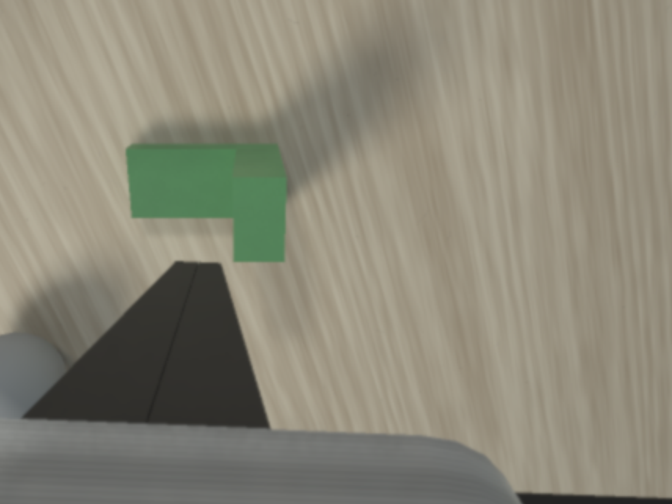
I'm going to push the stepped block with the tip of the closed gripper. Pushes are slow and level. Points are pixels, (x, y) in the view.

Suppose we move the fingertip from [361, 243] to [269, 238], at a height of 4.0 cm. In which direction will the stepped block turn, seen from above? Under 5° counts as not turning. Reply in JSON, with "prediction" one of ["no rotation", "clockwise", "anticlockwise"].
{"prediction": "clockwise"}

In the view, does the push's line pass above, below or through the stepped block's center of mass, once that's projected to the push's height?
Below it

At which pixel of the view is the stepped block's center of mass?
[231, 190]

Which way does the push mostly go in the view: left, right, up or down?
left
